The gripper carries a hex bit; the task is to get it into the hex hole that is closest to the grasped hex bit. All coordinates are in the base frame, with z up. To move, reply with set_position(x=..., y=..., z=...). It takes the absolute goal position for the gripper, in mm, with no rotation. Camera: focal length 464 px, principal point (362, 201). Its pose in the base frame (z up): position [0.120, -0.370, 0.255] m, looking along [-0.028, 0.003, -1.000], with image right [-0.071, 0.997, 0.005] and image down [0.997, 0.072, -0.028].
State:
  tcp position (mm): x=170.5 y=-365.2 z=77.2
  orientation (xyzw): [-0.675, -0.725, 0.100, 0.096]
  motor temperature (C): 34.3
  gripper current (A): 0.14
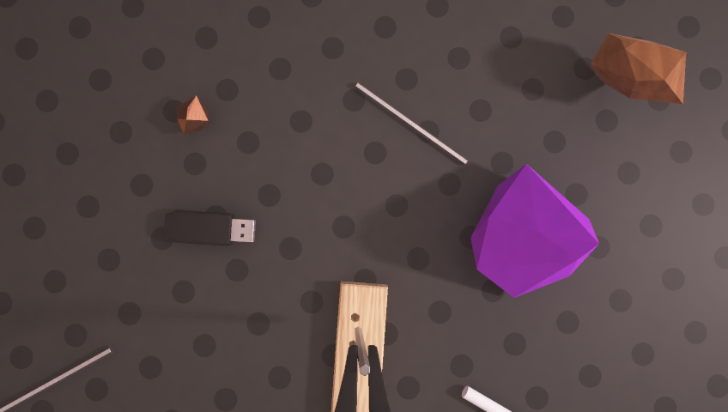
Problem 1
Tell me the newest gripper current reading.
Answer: 0.14 A
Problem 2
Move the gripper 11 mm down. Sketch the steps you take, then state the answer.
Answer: Now at x=170.5 y=-365.2 z=77.2
Move by x=0.0 y=0.0 z=-11.0
x: 170.5 + 0.0 = 170.5
y: -365.2 + 0.0 = -365.2
z: 77.2 - 11.0 = 66.2
=> set_position(x=170.5, y=-365.2, z=66.2)
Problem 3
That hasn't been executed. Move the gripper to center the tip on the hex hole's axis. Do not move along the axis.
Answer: set_position(x=168.0, y=-367.1, z=77.2)
